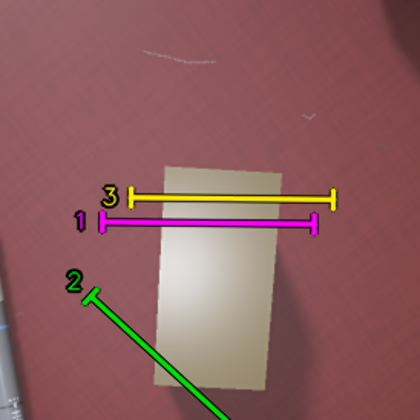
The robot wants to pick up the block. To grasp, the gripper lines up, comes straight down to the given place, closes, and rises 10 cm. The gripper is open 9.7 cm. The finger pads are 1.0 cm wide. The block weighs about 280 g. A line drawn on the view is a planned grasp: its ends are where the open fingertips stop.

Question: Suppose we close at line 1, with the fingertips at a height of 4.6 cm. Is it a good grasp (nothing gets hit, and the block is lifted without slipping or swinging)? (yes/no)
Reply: yes
